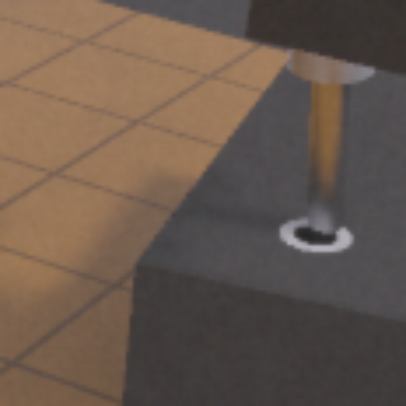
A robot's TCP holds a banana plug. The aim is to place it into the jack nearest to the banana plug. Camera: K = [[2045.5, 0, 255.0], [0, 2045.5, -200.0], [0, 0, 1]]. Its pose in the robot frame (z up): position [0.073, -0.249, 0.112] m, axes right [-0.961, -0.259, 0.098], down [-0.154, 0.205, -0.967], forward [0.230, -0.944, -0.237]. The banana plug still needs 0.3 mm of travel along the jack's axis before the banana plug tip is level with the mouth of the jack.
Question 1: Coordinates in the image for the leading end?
(326, 228)
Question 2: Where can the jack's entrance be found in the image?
(315, 235)
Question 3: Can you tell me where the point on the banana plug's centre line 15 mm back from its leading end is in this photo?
(330, 94)
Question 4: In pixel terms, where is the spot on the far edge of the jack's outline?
(316, 225)
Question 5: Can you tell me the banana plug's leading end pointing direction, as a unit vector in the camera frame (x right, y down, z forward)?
[-0.02, 0.96, 0.27]
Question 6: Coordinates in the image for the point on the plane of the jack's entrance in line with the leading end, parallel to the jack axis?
(326, 230)
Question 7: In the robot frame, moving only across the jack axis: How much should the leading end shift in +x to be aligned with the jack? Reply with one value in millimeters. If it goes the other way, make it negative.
+0.7
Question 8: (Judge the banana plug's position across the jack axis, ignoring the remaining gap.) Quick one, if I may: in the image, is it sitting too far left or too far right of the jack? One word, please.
right
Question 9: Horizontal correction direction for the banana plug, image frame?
left
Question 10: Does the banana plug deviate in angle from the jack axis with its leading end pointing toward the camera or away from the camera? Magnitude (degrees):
away, 2.1°
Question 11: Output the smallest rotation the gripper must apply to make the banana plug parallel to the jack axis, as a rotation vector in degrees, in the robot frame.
[3, -4, 0]
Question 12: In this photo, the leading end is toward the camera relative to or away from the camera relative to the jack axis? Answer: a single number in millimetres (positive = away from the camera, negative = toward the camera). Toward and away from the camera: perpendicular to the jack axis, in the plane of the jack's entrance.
+1.4
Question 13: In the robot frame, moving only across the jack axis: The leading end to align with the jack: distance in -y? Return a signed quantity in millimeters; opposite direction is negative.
-1.6
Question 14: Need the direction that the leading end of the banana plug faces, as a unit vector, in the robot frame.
[-0.07, -0.05, -1.00]
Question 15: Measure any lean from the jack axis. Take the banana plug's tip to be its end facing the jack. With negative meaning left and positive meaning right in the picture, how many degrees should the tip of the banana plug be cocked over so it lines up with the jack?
-4.2°
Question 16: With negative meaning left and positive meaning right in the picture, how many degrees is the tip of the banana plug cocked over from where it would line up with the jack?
4.2°
